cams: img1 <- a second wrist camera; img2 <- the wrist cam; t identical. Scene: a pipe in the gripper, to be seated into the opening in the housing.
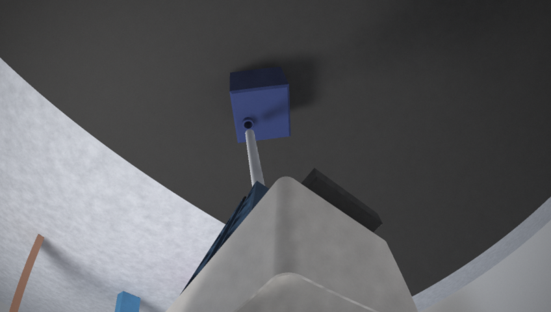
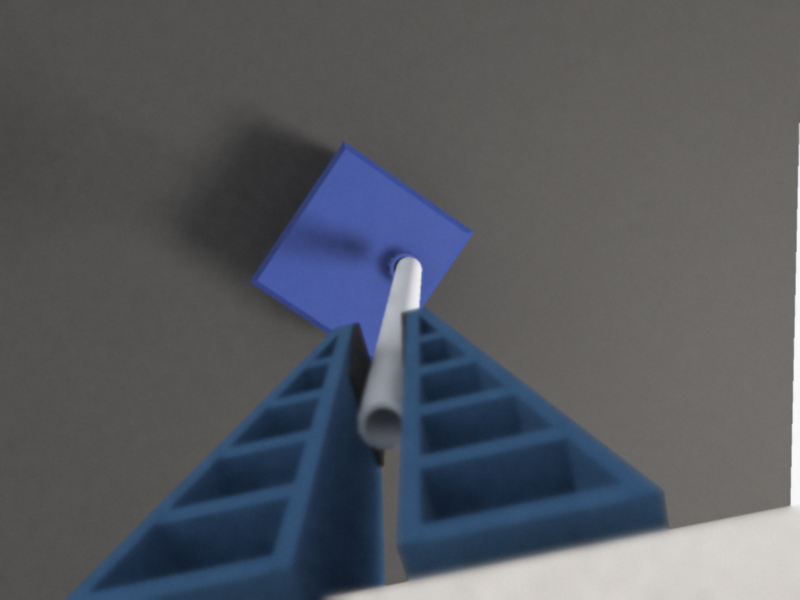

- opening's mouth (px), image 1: (248,124)
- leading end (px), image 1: (249,133)
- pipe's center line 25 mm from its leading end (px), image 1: (252,147)
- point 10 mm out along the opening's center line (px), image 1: (249,131)
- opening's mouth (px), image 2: (405,269)
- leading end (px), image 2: (408,269)
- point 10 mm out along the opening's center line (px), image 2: (408,270)
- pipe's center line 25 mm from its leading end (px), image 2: (405,287)
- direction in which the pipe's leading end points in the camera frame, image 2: [0.04, -0.22, 0.97]
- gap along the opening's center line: 12 mm
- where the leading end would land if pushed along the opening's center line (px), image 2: (405,267)
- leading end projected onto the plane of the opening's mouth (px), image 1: (248,125)

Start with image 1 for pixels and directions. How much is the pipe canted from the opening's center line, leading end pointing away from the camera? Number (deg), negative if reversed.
10

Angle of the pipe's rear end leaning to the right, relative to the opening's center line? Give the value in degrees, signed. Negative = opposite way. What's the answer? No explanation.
1

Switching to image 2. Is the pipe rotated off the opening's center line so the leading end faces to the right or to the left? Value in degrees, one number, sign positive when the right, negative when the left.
6
